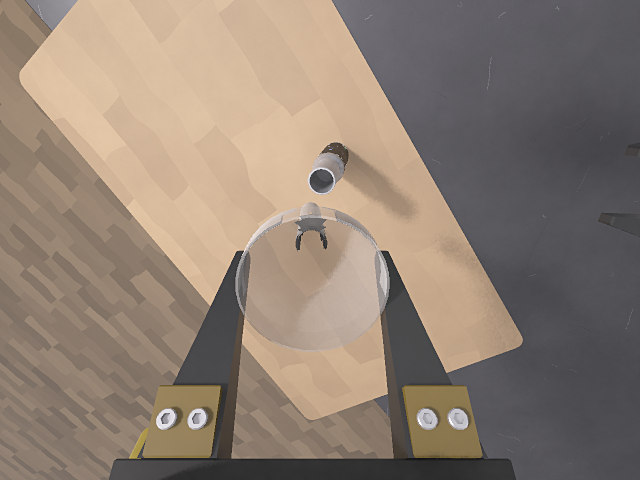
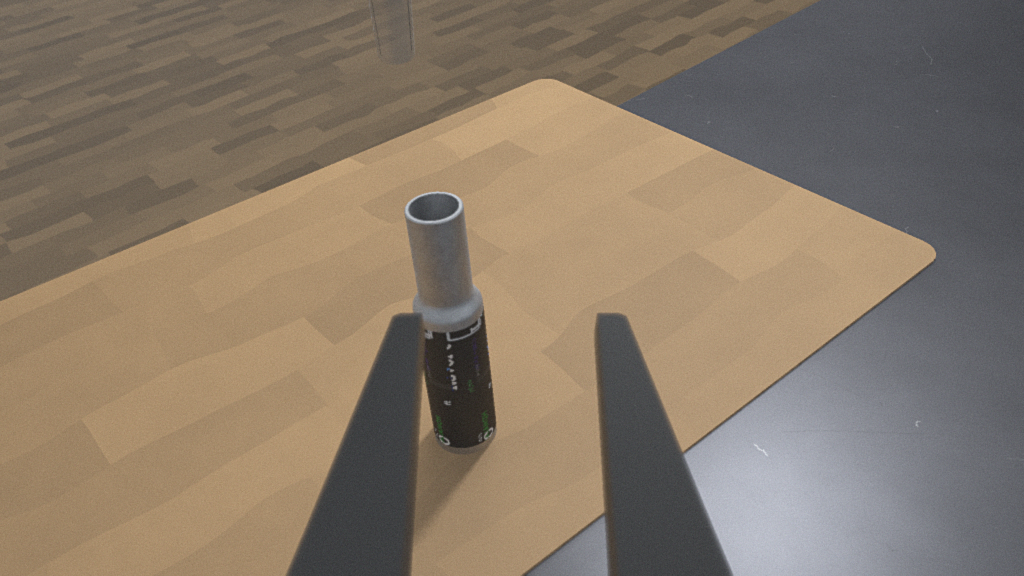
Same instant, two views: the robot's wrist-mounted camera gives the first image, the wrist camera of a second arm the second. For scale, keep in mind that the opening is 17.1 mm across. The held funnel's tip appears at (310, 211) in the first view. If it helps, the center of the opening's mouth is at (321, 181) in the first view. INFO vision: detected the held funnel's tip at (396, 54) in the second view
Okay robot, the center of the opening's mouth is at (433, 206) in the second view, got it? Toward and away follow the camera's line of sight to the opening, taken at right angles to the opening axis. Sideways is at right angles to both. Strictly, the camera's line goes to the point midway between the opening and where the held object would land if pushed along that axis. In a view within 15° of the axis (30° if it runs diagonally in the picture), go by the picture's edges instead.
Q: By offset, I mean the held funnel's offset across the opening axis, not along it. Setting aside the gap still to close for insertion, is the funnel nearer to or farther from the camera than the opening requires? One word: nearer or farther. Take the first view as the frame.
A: farther

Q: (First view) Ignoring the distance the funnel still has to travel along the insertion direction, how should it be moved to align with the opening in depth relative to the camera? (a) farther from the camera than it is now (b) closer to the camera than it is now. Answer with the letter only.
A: b

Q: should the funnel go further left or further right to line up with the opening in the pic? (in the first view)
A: further left

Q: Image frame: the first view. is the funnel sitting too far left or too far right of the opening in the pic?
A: too far right

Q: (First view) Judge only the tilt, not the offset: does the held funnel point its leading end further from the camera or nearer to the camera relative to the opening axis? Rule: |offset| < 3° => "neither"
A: Further

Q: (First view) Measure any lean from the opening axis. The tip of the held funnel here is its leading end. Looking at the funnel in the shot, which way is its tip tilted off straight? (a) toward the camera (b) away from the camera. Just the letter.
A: b

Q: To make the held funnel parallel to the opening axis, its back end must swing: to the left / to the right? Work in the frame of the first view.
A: Left

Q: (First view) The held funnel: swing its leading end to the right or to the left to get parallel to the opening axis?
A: Right
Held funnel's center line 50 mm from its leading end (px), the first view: (311, 244)
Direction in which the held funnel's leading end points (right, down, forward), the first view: [-0.01, -0.36, 0.93]
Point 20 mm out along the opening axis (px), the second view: (426, 153)
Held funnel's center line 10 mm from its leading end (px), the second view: (392, 23)
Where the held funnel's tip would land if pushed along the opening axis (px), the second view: (420, 209)
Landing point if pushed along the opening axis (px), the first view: (322, 187)

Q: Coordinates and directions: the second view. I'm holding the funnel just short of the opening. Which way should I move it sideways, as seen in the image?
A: Right.

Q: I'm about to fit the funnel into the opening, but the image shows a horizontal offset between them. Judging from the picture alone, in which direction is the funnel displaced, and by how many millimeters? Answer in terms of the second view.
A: Left, 4.4 mm.

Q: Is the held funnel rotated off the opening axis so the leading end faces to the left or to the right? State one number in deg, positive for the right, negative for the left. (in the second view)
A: -2

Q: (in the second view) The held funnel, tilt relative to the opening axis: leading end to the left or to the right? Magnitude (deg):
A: Left, 2°
